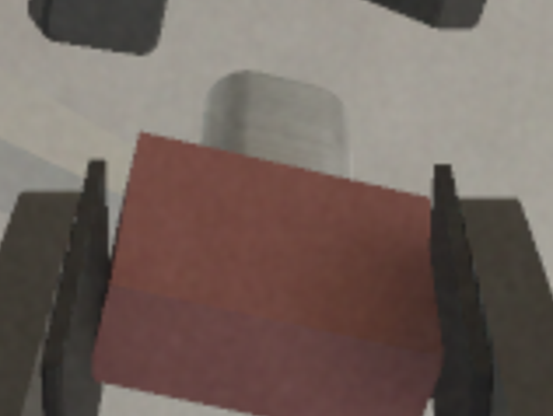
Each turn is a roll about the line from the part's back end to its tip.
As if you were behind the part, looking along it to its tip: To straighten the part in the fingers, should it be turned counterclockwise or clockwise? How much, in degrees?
13.3° counterclockwise

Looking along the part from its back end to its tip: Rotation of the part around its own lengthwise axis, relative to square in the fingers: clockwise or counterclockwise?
Clockwise
